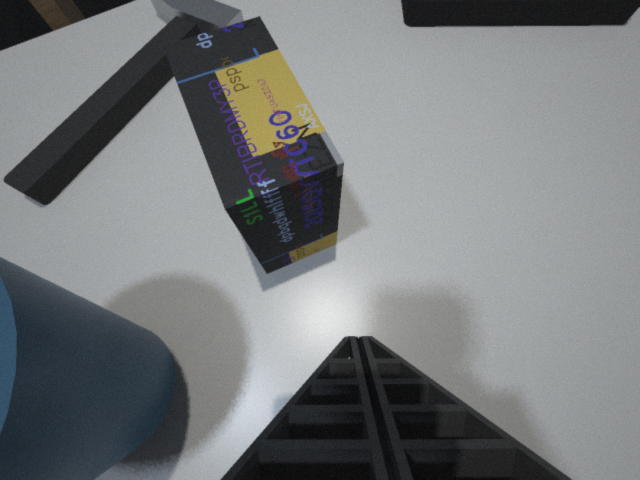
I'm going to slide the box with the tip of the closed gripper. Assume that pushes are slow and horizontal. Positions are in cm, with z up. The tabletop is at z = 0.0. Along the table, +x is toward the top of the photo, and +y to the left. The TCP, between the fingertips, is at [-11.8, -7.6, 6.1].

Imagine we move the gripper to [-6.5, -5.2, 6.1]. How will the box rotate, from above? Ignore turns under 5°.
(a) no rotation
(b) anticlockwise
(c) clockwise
a

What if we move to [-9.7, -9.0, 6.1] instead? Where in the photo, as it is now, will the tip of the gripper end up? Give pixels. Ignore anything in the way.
[397, 275]

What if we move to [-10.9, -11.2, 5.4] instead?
[463, 316]

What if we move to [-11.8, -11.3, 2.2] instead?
[436, 350]

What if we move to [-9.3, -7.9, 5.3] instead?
[359, 271]

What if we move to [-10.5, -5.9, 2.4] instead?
[308, 316]
